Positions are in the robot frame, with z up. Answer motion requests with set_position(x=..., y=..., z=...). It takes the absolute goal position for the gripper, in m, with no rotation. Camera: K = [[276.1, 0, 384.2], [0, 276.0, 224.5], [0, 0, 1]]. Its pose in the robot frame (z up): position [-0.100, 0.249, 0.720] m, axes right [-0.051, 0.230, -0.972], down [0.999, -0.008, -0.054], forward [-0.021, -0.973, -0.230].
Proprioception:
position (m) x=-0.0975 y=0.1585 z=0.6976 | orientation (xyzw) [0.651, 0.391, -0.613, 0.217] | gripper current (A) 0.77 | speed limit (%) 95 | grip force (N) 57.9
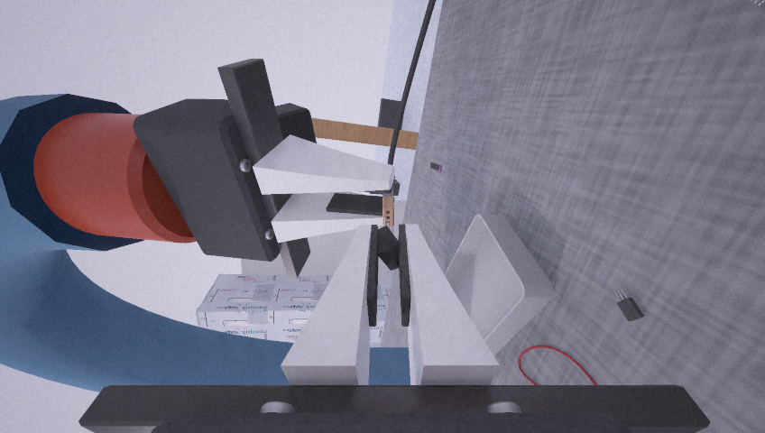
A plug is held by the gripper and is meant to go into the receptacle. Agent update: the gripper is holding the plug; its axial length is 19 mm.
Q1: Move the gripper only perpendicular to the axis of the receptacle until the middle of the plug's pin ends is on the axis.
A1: set_position(x=-0.0962, y=0.1575, z=0.6973)
